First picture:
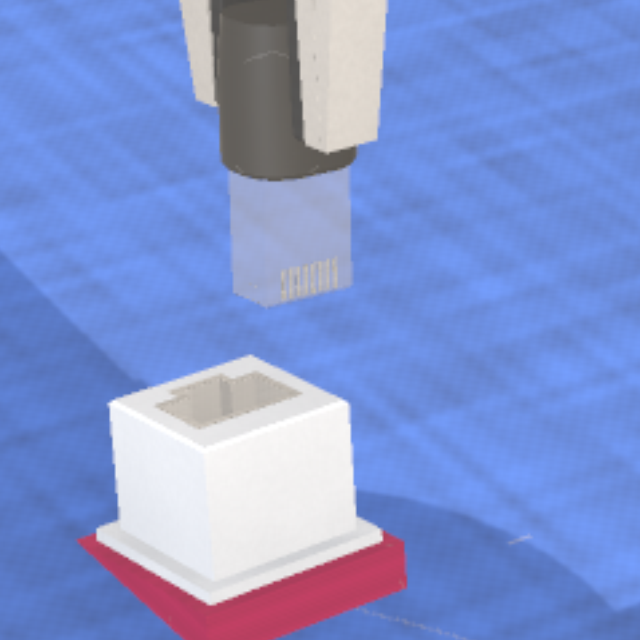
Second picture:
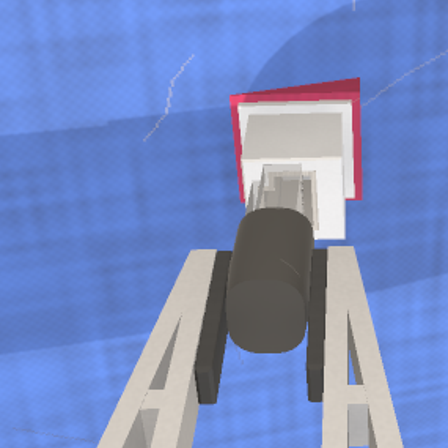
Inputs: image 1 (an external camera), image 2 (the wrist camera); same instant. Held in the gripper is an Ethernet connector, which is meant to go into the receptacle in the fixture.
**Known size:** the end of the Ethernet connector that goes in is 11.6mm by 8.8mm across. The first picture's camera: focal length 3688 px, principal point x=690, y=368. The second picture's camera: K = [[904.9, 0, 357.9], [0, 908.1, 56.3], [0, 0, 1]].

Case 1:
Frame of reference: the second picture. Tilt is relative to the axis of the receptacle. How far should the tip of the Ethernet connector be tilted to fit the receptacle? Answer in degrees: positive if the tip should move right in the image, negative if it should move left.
-2°
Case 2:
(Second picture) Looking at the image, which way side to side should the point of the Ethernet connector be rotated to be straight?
Left
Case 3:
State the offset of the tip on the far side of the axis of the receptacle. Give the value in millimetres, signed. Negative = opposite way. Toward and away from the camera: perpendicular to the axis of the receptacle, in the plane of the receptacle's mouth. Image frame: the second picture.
-9.9
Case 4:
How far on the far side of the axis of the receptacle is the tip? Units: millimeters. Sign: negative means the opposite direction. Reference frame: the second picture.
-9.9
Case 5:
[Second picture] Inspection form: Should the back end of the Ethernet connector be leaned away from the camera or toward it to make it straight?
The back end should be leaned 3° away from the camera.
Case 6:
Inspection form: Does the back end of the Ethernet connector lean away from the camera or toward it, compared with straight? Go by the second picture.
The back end leans 3° toward the camera.
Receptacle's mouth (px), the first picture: x=228, y=399
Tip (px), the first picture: x=292, y=290
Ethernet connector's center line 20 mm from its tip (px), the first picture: x=287, y=119
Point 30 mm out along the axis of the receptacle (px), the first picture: x=208, y=147
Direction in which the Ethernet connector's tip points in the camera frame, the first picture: [-0.01, 0.94, 0.34]
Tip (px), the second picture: x=284, y=191
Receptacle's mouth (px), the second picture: x=294, y=201
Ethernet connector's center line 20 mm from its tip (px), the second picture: x=273, y=262
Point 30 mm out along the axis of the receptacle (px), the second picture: x=284, y=315
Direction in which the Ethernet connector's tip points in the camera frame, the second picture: [0.01, -0.42, 0.91]
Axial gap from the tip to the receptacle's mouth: 10.2 mm
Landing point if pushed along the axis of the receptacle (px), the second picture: x=287, y=158
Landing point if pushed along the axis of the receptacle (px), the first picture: x=298, y=373
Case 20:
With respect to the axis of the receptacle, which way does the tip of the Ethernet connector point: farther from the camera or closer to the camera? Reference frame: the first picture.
Closer
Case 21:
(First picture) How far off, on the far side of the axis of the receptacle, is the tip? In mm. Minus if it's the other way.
6.0
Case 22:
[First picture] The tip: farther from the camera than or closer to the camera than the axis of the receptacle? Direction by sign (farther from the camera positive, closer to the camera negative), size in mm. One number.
6.0
